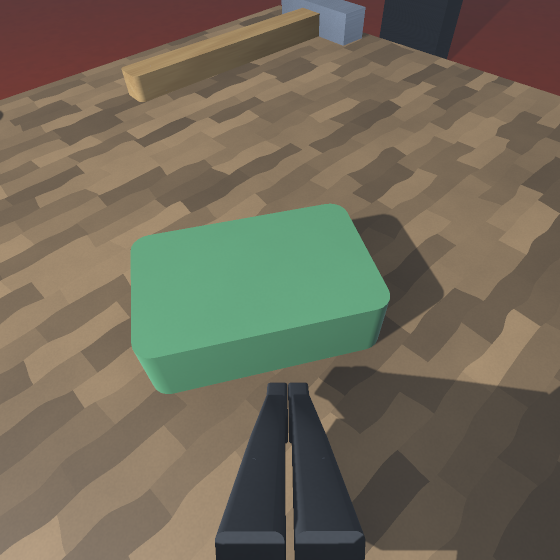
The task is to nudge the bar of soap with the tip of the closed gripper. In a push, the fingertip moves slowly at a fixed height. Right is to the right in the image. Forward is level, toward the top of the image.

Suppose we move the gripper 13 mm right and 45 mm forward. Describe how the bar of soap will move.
It slides, and turns counterclockwise by about 25° (seen from above).

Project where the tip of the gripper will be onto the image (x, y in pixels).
[318, 285]

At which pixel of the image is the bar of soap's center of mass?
[255, 291]

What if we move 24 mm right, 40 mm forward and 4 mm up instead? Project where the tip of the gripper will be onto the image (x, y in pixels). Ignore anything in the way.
[350, 289]

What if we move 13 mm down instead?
[288, 410]
